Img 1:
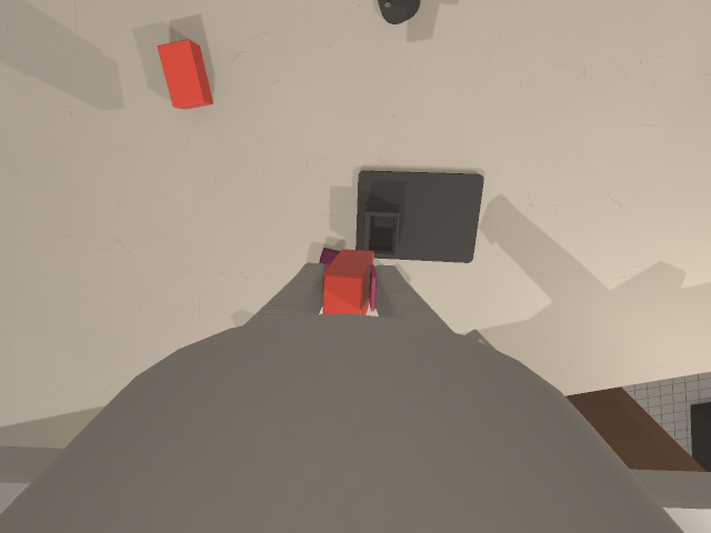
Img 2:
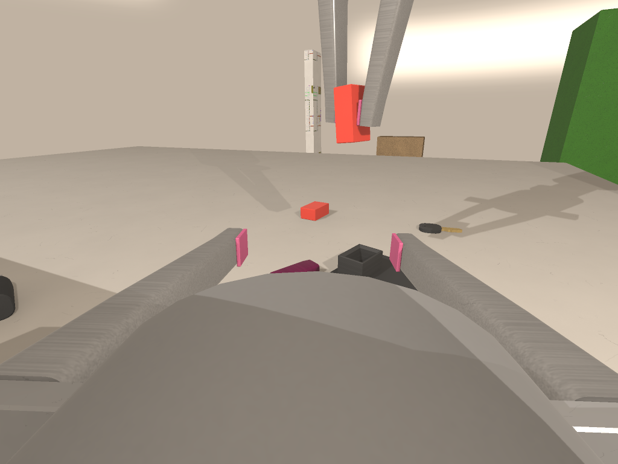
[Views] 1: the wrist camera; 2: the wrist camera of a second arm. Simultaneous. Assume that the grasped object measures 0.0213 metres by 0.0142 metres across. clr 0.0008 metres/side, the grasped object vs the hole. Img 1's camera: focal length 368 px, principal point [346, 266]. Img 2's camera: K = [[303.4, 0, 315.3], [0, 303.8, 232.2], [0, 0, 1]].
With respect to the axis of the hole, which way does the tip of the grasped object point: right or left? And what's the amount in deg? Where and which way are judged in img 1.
5° right
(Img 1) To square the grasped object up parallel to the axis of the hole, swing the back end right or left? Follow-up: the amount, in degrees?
5° right
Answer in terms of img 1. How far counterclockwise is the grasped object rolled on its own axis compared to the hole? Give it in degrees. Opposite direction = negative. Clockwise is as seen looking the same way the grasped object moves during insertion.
0
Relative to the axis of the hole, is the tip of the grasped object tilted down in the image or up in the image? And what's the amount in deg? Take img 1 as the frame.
0°
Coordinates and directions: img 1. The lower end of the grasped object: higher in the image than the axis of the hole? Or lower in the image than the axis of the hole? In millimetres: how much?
1 mm higher
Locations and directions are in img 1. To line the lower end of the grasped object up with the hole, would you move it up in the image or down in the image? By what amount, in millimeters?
1 mm down
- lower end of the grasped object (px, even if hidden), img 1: [357, 272]
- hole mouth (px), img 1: [381, 234]
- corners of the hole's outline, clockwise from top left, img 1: [370, 216], [394, 217], [392, 251], [368, 250]
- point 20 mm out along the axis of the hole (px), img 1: [381, 241]
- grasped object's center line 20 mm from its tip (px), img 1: [349, 288]
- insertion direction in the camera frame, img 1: [0.10, -0.30, 0.95]
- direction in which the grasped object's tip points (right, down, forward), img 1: [0.18, -0.30, 0.94]
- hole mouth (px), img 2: [360, 252]
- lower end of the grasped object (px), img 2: [353, 142]
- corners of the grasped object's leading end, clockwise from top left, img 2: [337, 143], [354, 141], [369, 140], [353, 142]
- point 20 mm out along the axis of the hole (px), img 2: [361, 228]
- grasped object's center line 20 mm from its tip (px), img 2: [352, 111]
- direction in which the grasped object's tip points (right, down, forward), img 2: [0.08, 0.95, 0.30]
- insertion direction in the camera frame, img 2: [0.01, 0.93, 0.36]
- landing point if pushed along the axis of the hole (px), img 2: [350, 249]
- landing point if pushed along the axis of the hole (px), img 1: [365, 233]
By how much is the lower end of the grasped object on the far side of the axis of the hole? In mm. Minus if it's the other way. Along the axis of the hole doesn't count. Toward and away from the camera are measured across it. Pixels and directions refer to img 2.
+6
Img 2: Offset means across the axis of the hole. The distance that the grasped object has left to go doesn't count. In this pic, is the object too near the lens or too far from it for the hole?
Too far
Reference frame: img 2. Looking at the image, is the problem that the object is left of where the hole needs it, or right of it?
It's left of it.
